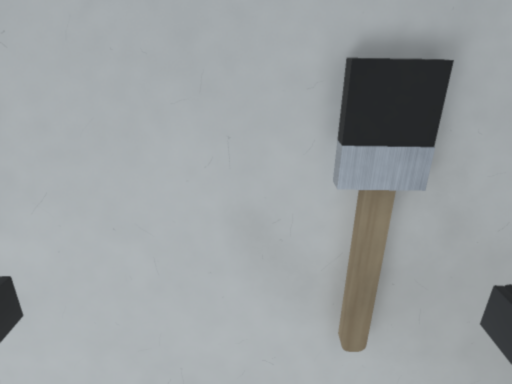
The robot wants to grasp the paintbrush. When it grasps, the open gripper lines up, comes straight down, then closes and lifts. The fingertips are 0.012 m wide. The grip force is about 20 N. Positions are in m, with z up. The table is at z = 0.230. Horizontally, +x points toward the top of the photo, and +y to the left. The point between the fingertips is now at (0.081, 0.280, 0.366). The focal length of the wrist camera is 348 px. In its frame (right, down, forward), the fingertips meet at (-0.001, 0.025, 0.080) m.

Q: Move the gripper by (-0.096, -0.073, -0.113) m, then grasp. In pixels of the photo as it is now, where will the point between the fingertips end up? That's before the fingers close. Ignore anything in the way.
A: (370, 298)

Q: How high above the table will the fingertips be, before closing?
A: 0.023 m

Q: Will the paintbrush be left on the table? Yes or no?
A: Yes

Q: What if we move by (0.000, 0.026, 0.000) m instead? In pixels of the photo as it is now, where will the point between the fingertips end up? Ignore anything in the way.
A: (141, 299)

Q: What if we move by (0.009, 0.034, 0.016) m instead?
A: (56, 320)

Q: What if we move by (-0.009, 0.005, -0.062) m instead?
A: (242, 213)

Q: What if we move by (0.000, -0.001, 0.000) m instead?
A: (255, 299)

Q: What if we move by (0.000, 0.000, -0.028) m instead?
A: (253, 235)

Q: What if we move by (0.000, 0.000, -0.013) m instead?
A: (253, 265)

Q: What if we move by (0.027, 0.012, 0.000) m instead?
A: (189, 192)

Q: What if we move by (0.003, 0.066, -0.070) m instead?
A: (94, 178)
